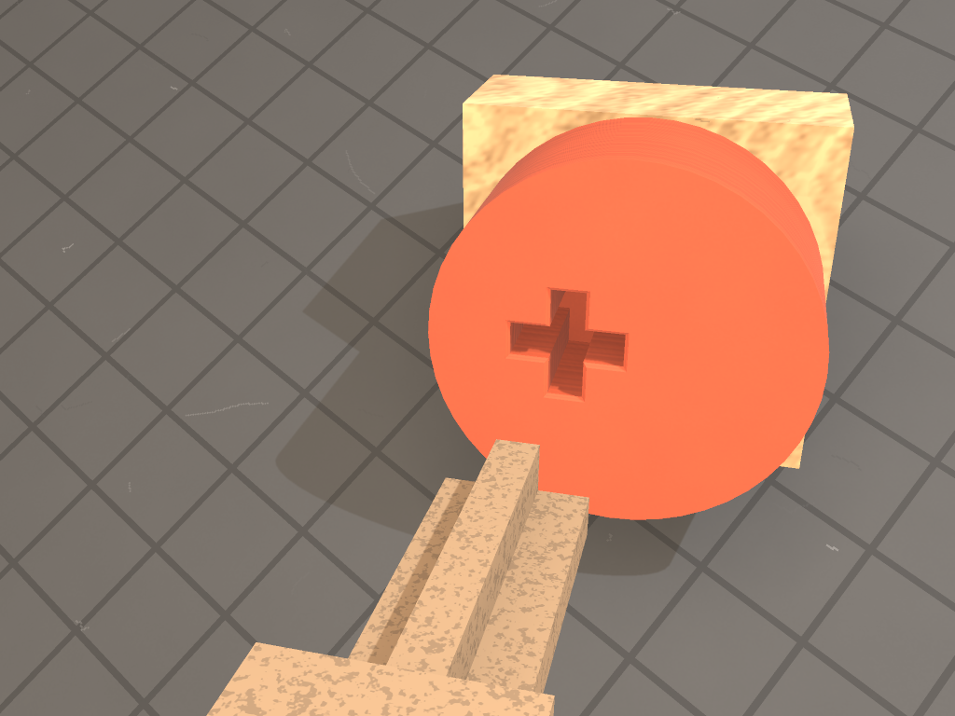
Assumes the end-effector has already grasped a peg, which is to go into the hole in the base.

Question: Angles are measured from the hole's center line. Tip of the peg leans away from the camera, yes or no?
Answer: Yes

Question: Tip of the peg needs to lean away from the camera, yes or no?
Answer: No

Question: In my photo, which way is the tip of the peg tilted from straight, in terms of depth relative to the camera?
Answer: Away from the camera

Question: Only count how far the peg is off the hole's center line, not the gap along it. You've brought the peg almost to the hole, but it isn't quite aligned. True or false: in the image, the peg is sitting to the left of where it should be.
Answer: False

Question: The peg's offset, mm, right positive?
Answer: 3 mm

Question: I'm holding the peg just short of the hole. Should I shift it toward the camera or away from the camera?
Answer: I should shift it toward the camera.

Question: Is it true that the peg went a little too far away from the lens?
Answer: Yes

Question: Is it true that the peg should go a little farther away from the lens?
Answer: No
